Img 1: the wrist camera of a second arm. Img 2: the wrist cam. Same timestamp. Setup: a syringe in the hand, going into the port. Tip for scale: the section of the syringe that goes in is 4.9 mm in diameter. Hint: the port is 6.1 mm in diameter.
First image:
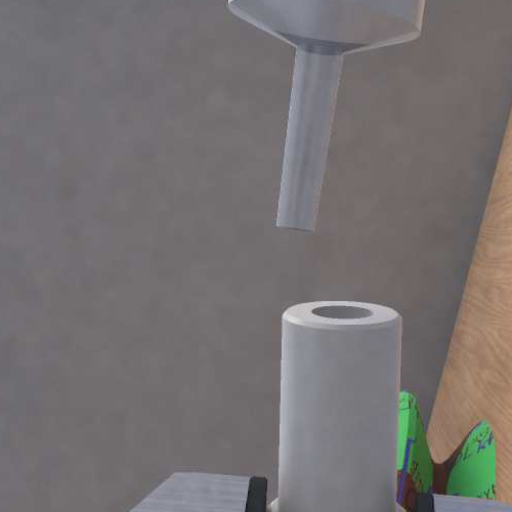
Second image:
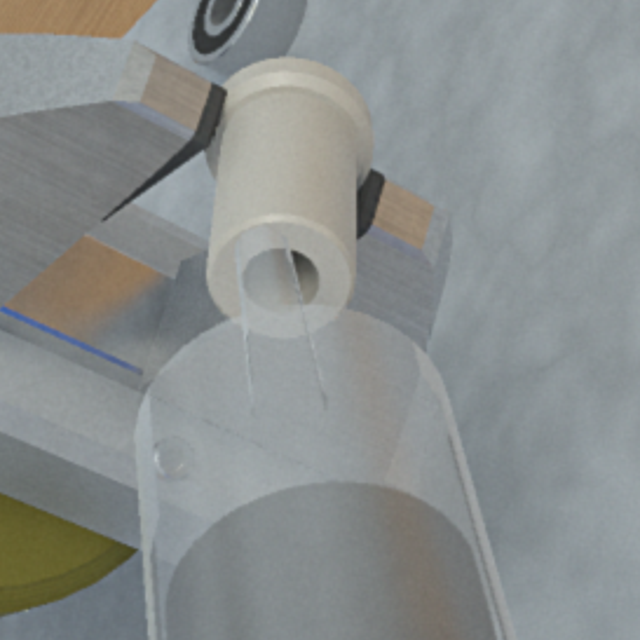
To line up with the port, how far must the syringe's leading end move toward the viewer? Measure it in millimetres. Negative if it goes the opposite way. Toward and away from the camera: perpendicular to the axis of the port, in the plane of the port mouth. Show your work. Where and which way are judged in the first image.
The first image: leading end at [295, 228], port at [342, 312]
The second image: leading end at [262, 249], port at [281, 280]
Let g be the gap along the axis, d the offset away from the first image's camera, and s the offset to the right in the first image
s ≈ -4.9 mm
In the first image it looks 8.4 mm out along the axis: 0.98 g + 0.21 d + 0.01 s = 8.4
In the second image it looks -2.2 mm out along the axis: 0.56 g - 0.73 d + 0.4 s = -2.2
Solving: g = 7.3 mm, d = 6.0 mm
Final answer: 6.0

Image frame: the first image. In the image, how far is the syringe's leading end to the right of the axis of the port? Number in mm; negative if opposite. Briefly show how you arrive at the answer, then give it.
Leading end at [295, 228], port at [342, 312]
Gap along the axis ≈ 7.3 mm
Pushed straight in, it lands at [293, 298]
Its miss has a component of 49.2 px to the left
Scale that way ≈ 9.93 px/mm
Offset = 49.2 / 9.93 = 5.0 mm
Final answer: -5.0

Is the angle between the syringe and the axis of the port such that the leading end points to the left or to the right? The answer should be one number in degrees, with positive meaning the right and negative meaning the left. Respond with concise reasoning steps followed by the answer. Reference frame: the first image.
Leading end at [295, 228]
20 mm back along its center line: [321, 38]
If it were straight, that would be at [299, 34]
The difference has a component of 21.9 px to the right
At about 9.71 px/mm, that's 21.9 / 9.71 = 2.3 mm
Its rear end leans asin(2.3 / 20) = 7° that way, so its leading end points to the left
Final answer: -7

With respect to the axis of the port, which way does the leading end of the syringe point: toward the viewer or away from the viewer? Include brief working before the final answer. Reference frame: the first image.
Leading end at [295, 228]
20 mm back along its center line: [321, 38]
If it were straight, that would be at [299, 34]
The difference has a component of 1.7 px away from the viewer
At about 1.17 px/mm, that's 1.7 / 1.17 = 1.5 mm
Its rear end leans asin(1.5 / 20) = 4° that way, so its leading end points toward the viewer
Final answer: Toward

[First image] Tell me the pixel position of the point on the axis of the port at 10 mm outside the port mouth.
[345, 209]

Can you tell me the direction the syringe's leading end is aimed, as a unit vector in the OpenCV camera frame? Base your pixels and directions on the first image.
[-0.14, 0.99, -0.01]

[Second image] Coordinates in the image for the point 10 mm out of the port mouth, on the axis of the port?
[276, 356]

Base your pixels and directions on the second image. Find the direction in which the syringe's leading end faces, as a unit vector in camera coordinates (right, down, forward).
[-0.17, -0.61, 0.78]

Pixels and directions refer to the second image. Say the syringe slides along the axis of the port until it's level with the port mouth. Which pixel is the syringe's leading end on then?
[266, 196]

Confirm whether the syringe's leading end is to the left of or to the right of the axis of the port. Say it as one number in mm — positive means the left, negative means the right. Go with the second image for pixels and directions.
1.6
